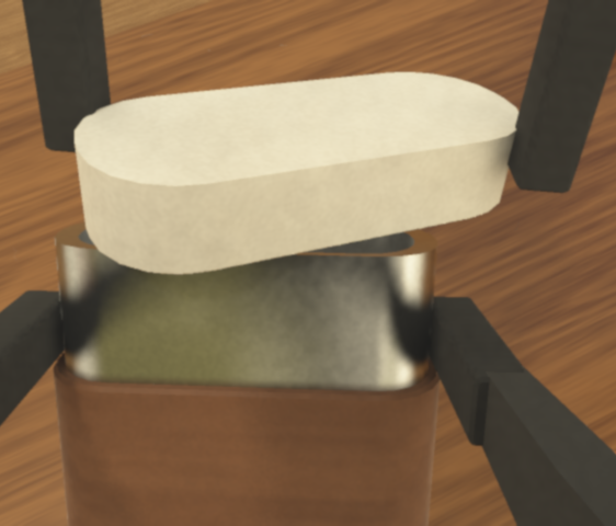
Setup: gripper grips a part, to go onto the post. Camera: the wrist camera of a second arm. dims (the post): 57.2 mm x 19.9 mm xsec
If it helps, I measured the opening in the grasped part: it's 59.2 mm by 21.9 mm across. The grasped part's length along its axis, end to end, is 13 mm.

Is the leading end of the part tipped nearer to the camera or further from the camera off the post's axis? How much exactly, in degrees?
further, 19 degrees
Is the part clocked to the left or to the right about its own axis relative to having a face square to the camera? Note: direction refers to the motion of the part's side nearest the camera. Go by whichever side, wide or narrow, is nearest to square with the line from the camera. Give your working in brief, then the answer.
Across its leading end, its midline runs from (89, 234) to (481, 167)
Square to the camera, that would run from (94, 179) to (521, 214)
So it's rolled about 28° to the right
Final answer: right
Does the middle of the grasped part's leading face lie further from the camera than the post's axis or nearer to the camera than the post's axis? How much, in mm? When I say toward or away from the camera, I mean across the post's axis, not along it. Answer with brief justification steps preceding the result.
Leading end at (307, 196), post at (247, 235)
Gap along the axis ≈ 6.1 mm
Pushed straight on, it lands at (307, 236)
Its miss has a component of 1.0 px nearer to the camera
Scale that way ≈ 1.63 px/mm
Offset = 1.0 / 1.63 = 0.6 mm
Final answer: nearer, 0.6 mm
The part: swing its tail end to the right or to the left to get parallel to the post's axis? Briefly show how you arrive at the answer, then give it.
Leading end at (307, 196)
10 mm back along its center line: (313, 134)
If it were straight, that would be at (309, 128)
The difference has a component of 2.9 px to the right
At about 7.0 px/mm, that's 2.9 / 7.0 = 0.4 mm
Its tail end leans asin(0.4 / 10) = 2° that way, so its leading end points to the left
Final answer: left
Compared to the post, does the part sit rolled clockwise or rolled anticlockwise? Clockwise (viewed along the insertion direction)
anticlockwise
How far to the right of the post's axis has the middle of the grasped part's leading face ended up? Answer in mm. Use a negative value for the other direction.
9.1
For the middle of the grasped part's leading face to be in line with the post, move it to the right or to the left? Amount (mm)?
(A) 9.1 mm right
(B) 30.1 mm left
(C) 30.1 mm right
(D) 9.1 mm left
D
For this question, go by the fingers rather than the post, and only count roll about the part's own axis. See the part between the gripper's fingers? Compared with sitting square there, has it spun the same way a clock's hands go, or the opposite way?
It has spun the opposite way to a clock's hands, by 28°.
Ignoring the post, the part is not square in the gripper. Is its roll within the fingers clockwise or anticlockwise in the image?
Anticlockwise
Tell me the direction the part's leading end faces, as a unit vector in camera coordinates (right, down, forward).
[-0.07, 0.82, 0.57]
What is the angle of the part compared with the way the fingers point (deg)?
0 degrees
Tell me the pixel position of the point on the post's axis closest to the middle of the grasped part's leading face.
(246, 195)
